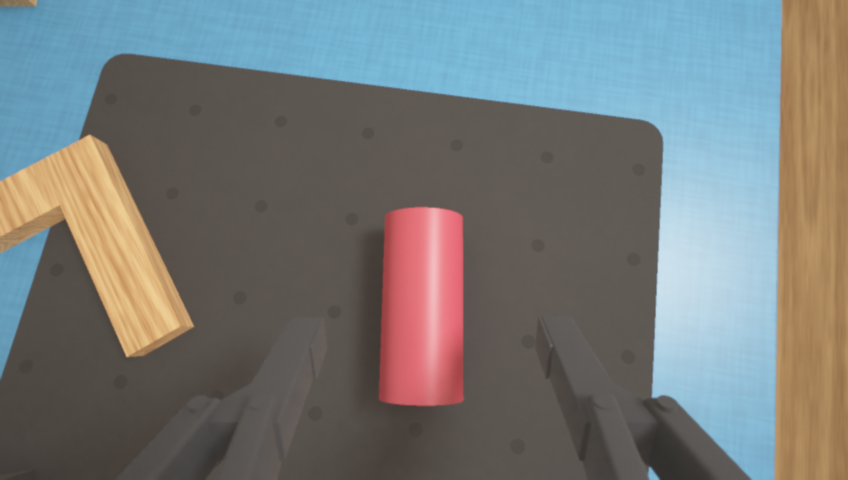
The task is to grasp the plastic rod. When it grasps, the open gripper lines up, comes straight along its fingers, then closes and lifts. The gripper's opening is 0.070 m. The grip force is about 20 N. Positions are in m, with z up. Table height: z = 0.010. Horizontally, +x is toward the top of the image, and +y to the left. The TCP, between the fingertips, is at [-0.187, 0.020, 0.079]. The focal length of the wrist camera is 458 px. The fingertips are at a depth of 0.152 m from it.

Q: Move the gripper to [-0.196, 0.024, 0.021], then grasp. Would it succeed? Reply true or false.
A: true

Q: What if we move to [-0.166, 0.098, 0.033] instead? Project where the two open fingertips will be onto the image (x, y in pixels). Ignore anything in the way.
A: [175, 287] and [333, 286]

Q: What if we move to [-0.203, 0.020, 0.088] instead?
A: [314, 386] and [543, 386]

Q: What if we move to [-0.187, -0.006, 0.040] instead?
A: [409, 333] and [578, 333]

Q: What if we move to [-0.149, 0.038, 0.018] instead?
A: [319, 254] and [465, 253]
